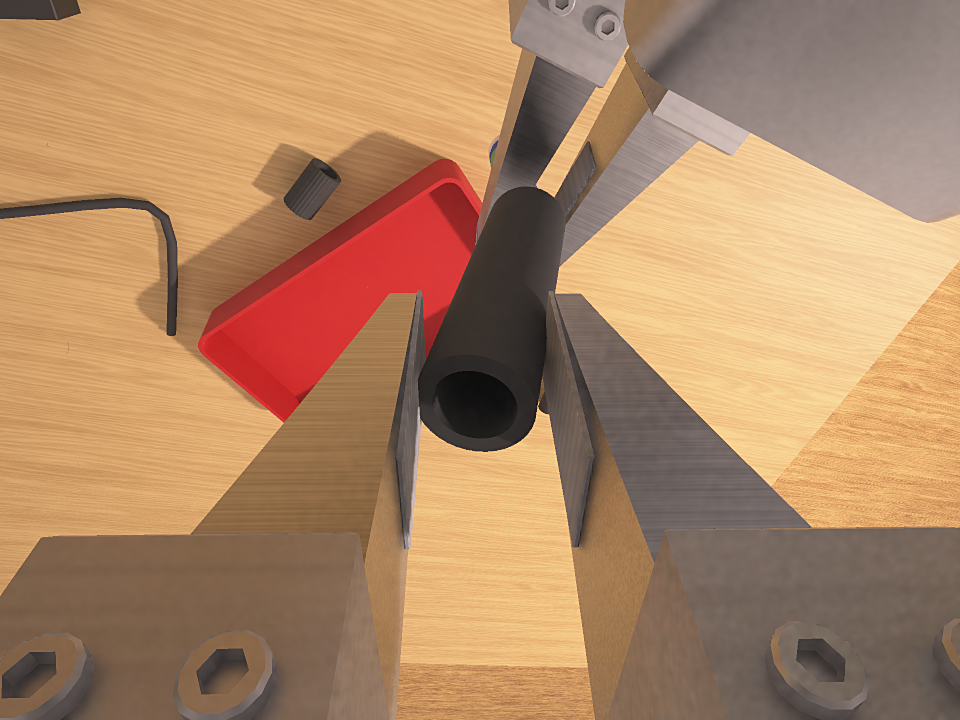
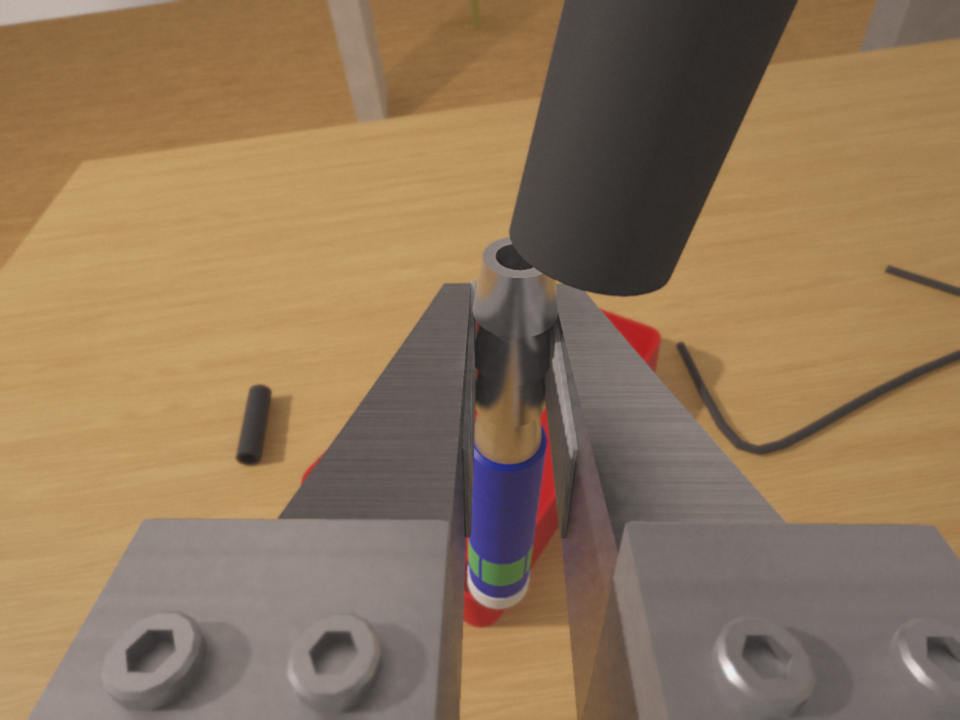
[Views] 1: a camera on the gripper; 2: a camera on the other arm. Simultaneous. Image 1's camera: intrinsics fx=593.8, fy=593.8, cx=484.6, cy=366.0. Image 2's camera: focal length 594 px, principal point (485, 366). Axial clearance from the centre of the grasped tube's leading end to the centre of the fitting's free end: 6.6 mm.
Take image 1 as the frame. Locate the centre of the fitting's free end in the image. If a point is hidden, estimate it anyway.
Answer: (528, 258)
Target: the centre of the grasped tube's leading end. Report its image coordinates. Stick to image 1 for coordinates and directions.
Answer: (527, 223)
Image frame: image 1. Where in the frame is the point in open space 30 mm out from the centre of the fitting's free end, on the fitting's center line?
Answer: (544, 338)
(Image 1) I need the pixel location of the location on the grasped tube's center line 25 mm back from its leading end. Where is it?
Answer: (508, 287)
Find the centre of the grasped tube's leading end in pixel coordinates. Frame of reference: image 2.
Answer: (589, 251)
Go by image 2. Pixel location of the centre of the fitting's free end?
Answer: (518, 256)
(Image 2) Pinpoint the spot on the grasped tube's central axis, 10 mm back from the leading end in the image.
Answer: (629, 134)
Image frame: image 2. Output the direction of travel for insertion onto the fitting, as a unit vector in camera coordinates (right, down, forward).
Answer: [-0.01, 0.71, 0.71]
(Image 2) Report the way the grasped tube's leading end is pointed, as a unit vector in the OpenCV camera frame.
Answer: [-0.19, 0.75, 0.63]
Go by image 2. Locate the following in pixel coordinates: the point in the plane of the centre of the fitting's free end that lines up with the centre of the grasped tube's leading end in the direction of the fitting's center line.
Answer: (579, 310)
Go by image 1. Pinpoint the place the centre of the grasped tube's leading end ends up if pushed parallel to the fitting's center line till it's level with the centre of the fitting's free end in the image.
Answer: (524, 210)
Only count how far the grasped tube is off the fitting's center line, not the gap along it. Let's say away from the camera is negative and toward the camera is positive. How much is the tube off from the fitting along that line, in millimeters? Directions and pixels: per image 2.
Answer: +7.9 mm
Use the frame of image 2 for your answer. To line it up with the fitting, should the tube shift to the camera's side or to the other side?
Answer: the other side
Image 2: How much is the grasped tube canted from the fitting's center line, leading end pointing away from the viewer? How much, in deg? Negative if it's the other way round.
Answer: -6
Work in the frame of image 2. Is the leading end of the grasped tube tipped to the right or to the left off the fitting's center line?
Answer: left
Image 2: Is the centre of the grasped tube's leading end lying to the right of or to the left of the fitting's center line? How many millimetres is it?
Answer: 6.5 mm right
